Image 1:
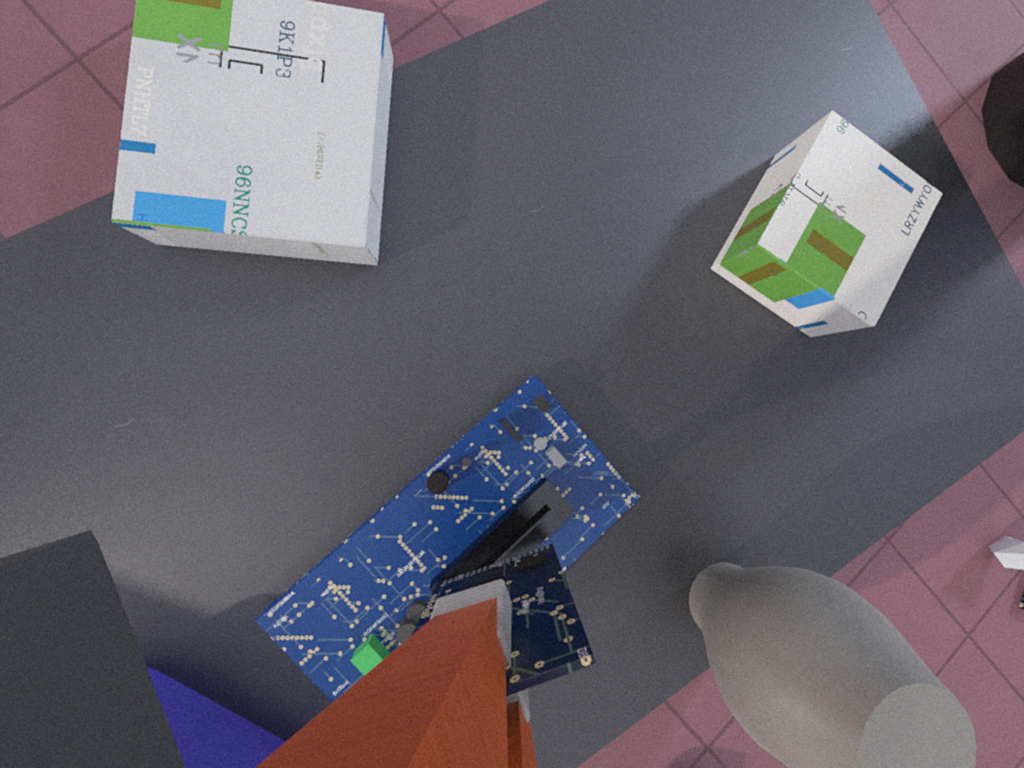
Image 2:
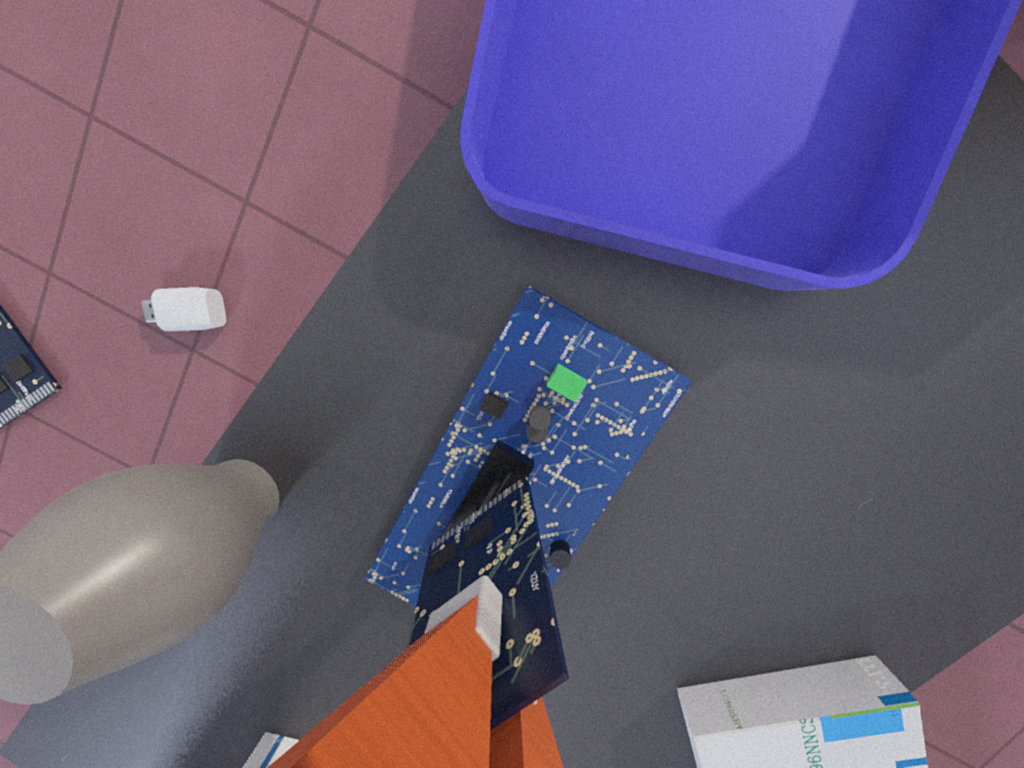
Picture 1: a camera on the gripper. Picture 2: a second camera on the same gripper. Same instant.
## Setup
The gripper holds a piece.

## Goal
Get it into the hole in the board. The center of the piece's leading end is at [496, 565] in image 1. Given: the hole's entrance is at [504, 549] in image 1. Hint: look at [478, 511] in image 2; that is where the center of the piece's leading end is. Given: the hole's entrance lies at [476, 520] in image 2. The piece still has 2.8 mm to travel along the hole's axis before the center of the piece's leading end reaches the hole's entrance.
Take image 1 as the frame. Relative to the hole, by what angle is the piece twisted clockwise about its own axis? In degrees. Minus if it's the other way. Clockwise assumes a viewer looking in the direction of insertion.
23.2
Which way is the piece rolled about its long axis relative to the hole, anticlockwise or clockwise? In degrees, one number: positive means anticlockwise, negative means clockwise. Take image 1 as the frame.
-23.2
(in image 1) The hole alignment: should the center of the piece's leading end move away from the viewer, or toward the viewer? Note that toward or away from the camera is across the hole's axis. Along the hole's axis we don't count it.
toward
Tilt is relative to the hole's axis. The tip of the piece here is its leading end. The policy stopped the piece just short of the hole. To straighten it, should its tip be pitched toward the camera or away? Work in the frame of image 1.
Its tip should be pitched toward the camera.
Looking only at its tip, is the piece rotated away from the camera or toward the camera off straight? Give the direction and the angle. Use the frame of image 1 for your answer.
Away from the camera, 6.4°
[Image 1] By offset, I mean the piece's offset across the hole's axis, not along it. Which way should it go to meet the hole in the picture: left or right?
Right
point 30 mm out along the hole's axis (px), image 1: [514, 591]
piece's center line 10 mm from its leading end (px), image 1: [494, 576]
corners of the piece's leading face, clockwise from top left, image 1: [437, 583], [552, 543], [553, 547], [439, 588]
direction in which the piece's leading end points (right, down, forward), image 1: [-0.01, 0.13, 0.99]
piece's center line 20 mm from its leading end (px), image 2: [476, 551]
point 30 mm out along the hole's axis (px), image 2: [457, 580]
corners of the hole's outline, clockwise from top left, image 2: [502, 470], [508, 473], [451, 567], [445, 564]
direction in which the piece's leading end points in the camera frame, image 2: [-0.07, -0.24, 0.97]
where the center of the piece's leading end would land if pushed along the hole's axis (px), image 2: [480, 507]
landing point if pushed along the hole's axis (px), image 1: [495, 562]
